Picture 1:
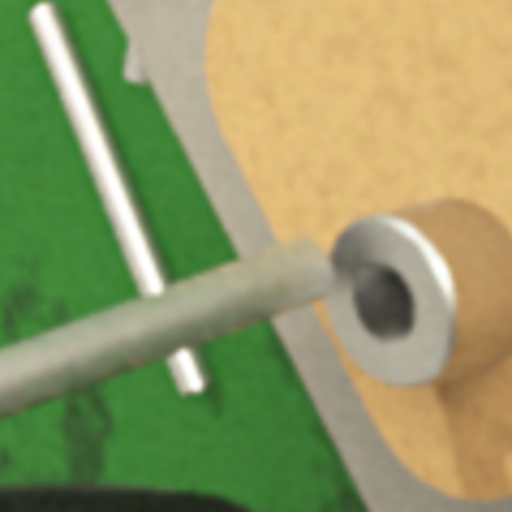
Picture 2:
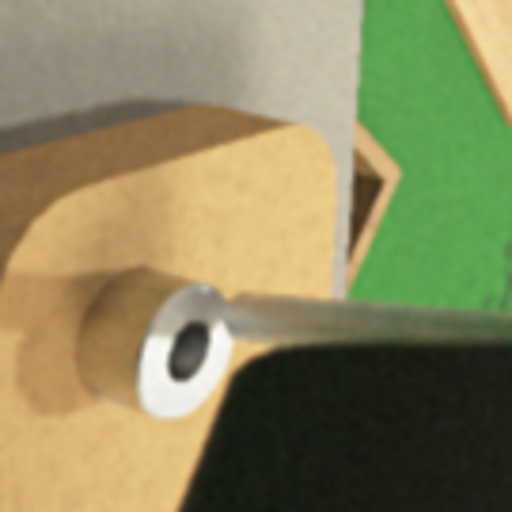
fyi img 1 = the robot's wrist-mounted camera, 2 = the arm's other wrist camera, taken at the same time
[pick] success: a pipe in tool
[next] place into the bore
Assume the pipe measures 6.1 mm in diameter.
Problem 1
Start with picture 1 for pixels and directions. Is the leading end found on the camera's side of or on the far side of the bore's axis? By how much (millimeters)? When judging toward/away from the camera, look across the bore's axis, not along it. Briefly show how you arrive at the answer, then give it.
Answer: Picture 1: leading end at x=313, y=267, bore at x=383, y=303
Picture 2: leading end at x=241, y=316, bore at x=189, y=351
Let g be the gap along the axis, d the offset away from picture 1's camera, and s the offset downward in picture 1
s ≈ -4.8 mm
In picture 1 it looks 4.7 mm out along the axis: 0.77 g + 0.64 d + 0.01 s = 4.7
In picture 2 it looks -5.6 mm across the axis (down is positive): -0.97 d + 0.24 s = -5.6
Solving: g = 2.4 mm, d = 4.6 mm
Answer: Far side, 4.6 mm
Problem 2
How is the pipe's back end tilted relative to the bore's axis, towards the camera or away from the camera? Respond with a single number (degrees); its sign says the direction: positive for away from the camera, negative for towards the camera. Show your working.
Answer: If it were straight, the pipe would be seen about 52° from end-on
It's seen about 62° from end-on
Its back end leans 62 - 52 = 10° away from the camera, so its leading end points towards the camera
Answer: 10
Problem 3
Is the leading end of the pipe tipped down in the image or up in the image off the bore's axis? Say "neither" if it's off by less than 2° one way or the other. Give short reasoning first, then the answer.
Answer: Leading end at x=313, y=267
20 mm back along its center line: x=121, y=339
If it were straight, that would be at x=130, y=313
The difference has a component of 23.1 px down in the image
At about 10.93 px/mm, that's 23.1 / 10.93 = 2.1 mm
Its back end leans asin(2.1 / 20) = 6° that way, so its leading end points up in the image
Answer: Up
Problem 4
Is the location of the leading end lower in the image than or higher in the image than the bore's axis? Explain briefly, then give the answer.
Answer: Leading end at x=313, y=267, bore at x=383, y=303
Gap along the axis ≈ 2.4 mm
Pushed straight in, it lands at x=335, y=261
Its miss has a component of 51.9 px up in the image
Scale that way ≈ 10.82 px/mm
Offset = 51.9 / 10.82 = 4.8 mm
Answer: Higher
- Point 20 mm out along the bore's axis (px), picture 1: x=196, y=351
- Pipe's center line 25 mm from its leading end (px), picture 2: x=418, y=332
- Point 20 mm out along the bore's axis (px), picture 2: x=337, y=396
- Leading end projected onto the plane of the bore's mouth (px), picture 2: x=224, y=311
